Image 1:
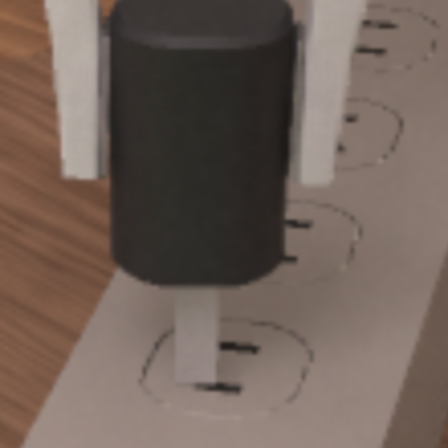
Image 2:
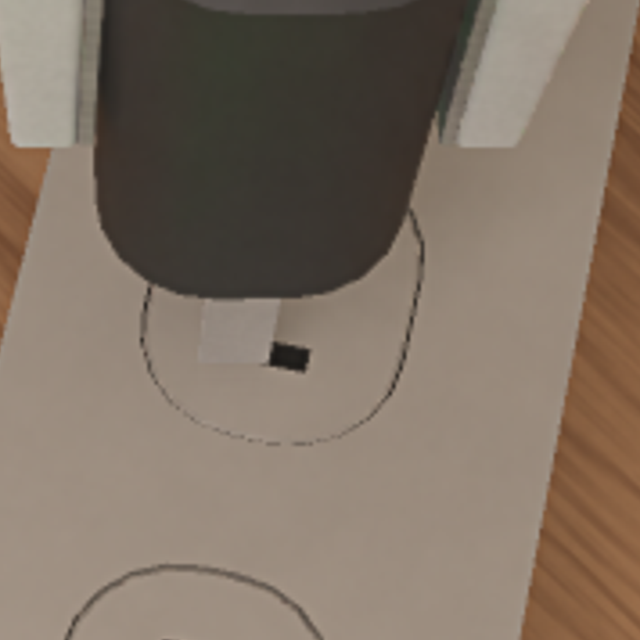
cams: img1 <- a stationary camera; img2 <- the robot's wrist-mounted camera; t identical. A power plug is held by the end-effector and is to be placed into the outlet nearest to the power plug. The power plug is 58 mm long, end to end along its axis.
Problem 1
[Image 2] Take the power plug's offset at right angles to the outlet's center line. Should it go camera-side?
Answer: No.
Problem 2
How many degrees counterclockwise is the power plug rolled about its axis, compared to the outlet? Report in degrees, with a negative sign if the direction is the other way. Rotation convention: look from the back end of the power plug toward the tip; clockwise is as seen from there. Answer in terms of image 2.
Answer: 13
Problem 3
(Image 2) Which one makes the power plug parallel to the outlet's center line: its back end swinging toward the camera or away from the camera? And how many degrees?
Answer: 0°
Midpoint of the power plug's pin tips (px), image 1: (195, 362)
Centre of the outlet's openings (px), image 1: (226, 366)
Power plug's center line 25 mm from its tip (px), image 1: (197, 215)
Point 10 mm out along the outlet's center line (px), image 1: (228, 309)
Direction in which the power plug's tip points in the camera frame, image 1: [0.01, 0.82, 0.57]
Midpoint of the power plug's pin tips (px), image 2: (230, 294)
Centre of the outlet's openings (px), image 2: (283, 292)
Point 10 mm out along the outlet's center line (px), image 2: (294, 234)
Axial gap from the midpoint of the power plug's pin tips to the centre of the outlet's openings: 1 mm
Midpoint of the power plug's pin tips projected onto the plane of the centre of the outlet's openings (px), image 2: (229, 301)
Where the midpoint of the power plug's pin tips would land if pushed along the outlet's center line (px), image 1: (194, 369)
